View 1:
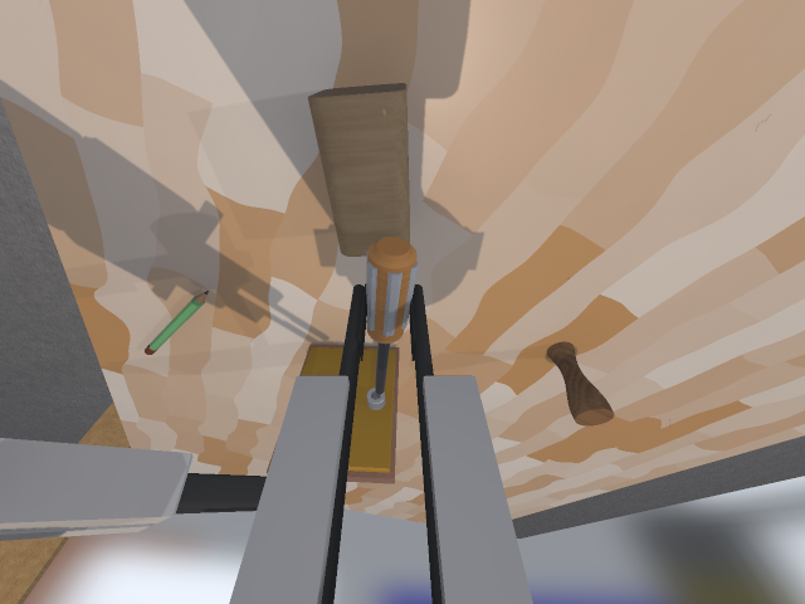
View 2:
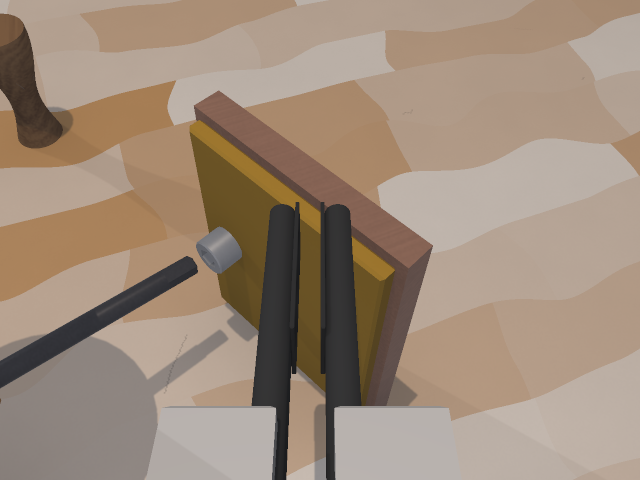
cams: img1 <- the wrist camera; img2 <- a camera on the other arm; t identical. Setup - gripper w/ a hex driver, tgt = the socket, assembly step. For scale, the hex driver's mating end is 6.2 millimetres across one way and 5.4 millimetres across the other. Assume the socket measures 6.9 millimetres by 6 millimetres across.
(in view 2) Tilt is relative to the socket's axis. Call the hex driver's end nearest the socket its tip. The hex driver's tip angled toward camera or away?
away
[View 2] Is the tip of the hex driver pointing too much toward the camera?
No
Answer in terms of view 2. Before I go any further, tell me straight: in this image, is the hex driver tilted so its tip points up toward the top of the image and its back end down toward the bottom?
No
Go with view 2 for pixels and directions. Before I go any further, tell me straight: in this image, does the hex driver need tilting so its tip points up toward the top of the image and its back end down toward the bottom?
Yes
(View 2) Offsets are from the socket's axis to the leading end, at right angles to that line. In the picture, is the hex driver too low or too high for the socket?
It's too high in the picture.
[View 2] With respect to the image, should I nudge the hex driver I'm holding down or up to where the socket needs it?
down
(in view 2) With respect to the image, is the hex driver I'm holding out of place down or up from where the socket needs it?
up
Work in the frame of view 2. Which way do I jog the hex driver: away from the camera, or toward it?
toward
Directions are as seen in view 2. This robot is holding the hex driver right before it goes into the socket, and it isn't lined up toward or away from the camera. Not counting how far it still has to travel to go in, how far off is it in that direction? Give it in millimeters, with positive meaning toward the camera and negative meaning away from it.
-2 mm
